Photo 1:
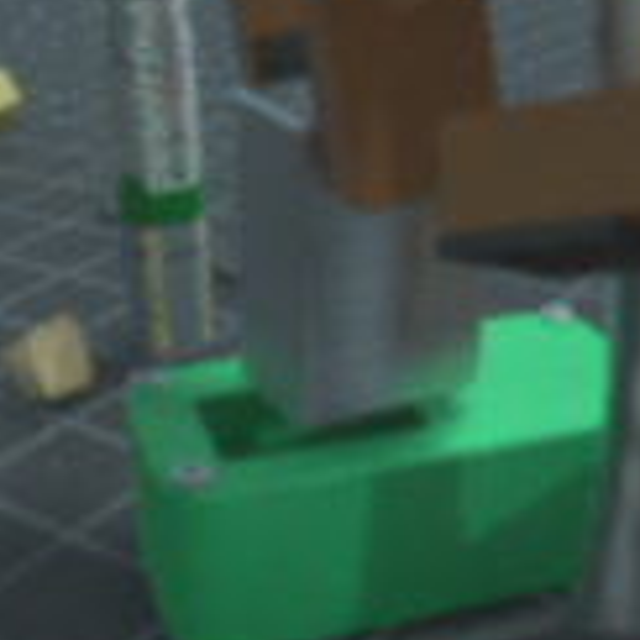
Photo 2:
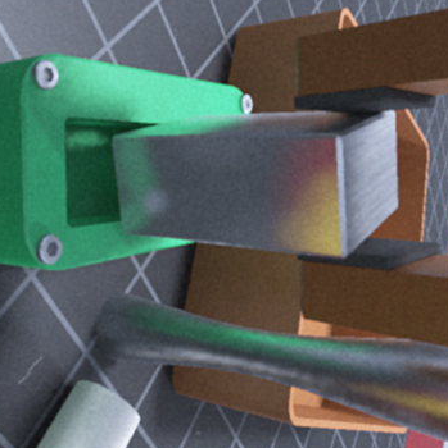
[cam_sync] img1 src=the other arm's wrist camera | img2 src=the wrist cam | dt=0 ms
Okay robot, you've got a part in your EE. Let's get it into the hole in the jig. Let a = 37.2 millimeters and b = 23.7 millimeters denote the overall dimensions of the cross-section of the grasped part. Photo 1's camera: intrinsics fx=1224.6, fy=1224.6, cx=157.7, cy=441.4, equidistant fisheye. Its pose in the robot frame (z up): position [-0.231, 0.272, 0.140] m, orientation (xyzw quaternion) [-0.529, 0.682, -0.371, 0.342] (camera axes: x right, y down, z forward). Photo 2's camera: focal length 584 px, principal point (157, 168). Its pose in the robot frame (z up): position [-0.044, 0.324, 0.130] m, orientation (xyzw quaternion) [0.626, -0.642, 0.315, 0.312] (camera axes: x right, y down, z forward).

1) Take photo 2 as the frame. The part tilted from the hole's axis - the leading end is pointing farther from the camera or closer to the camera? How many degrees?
1° closer
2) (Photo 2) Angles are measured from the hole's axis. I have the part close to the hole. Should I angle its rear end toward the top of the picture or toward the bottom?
Top
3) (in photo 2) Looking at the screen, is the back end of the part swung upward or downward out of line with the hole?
downward
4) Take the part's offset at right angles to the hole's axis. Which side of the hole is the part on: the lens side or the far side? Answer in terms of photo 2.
the far side
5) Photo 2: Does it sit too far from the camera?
Yes.
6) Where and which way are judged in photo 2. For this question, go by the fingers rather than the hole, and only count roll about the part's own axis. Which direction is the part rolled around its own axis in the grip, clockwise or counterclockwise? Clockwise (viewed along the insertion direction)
Counterclockwise
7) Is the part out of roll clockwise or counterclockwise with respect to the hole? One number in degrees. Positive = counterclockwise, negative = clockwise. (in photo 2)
+11
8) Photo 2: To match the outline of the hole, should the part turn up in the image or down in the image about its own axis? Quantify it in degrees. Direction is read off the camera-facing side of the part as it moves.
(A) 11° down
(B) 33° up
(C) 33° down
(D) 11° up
D
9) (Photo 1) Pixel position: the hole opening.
(307, 412)
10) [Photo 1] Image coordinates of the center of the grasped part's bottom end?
(358, 380)
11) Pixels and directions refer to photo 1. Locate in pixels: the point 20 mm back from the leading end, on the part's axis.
(362, 279)
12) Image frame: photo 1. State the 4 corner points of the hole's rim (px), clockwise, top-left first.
(188, 398), (382, 367), (433, 427), (221, 464)
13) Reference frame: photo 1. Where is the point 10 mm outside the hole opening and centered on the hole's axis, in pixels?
(306, 362)
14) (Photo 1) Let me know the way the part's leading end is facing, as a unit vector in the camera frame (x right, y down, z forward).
[0.05, 0.85, 0.52]
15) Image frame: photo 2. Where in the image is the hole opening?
(122, 170)
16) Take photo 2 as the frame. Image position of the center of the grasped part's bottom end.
(161, 170)
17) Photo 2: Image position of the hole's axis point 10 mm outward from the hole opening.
(153, 170)
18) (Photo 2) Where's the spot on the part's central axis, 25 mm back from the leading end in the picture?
(247, 172)
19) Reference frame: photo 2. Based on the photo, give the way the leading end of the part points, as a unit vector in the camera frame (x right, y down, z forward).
[-0.81, -0.02, 0.59]
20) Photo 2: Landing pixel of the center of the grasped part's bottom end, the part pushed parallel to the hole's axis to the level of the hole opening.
(146, 170)
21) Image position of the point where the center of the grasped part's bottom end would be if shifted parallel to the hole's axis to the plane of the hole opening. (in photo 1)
(358, 404)
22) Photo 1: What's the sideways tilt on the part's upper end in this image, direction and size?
Right, 2°
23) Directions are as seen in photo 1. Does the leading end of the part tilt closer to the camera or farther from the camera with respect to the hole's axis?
Farther
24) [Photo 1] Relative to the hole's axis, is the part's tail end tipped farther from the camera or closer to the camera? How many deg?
2° closer
